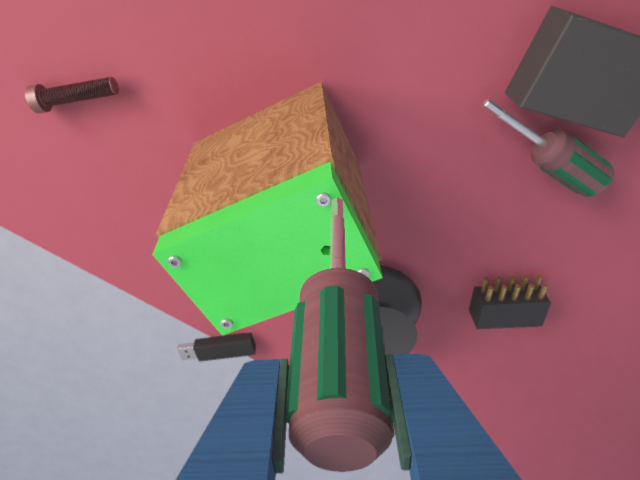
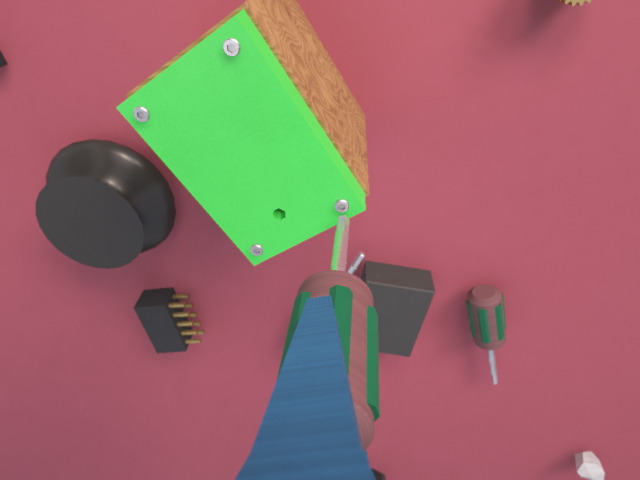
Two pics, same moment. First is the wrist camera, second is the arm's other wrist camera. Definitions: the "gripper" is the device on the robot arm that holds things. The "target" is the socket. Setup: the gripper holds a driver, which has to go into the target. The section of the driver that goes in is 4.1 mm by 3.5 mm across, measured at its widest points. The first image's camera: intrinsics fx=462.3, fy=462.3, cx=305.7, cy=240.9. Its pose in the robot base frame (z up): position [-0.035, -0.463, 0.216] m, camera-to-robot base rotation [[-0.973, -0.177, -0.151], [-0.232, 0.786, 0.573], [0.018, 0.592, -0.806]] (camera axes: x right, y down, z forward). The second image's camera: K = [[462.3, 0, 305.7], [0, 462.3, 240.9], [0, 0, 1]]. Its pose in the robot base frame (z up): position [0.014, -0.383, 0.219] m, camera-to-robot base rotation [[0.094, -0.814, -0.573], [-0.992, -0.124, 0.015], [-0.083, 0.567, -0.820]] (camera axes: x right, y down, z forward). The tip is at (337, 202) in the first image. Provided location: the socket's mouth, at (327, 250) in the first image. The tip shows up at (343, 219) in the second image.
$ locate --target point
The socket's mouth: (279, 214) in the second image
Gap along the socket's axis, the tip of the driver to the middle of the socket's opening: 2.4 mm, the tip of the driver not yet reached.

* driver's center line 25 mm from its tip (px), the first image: (337, 252)
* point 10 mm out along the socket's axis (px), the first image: (328, 269)

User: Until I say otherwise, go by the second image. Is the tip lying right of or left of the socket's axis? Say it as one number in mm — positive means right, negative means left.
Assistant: +21

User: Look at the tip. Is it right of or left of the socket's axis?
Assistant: right
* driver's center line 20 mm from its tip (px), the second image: (339, 253)

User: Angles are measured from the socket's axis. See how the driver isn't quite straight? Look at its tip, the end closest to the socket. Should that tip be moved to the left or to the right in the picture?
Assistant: Left

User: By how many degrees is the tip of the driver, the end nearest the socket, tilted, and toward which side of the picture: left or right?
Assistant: 2° to the right
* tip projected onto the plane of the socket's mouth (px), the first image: (336, 198)

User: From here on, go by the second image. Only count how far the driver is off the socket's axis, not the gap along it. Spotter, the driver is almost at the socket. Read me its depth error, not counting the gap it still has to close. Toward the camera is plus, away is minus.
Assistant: +3 mm

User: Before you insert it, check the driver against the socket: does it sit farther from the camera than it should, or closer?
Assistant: Closer
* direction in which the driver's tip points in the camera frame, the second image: [0.12, -0.51, 0.85]
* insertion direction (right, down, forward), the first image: [-0.02, -0.59, 0.81]

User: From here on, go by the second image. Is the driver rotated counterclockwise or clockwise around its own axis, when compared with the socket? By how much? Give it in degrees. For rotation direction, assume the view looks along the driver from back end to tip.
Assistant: 21° clockwise

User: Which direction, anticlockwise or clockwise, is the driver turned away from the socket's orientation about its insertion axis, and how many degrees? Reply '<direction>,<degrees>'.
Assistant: clockwise,21

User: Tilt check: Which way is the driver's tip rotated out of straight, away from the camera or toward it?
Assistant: The tip is rotated 3° away from the camera.

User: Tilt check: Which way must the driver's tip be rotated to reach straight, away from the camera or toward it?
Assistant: The tip must be rotated 3° toward the camera.
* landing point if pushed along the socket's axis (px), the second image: (343, 216)
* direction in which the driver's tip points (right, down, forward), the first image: [0.05, -0.61, 0.79]

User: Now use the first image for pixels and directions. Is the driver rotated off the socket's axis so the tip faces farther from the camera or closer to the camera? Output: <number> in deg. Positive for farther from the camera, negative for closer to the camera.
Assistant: -1
